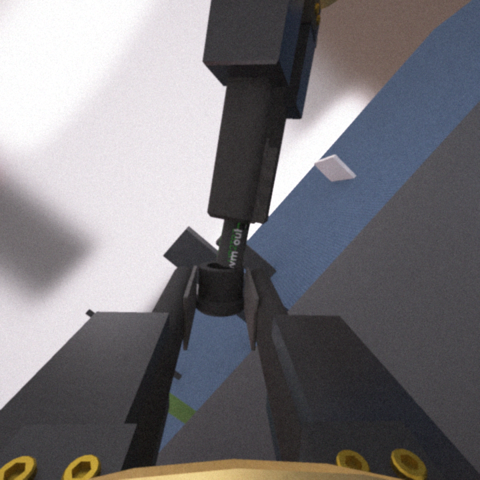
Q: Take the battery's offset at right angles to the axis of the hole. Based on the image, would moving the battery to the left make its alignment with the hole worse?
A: No
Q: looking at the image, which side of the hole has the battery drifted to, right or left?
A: right
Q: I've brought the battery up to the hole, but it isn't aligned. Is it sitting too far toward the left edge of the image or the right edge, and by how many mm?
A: The right edge, 3.8 mm
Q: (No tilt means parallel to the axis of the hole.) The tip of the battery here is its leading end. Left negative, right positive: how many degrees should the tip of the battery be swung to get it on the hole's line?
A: 9°
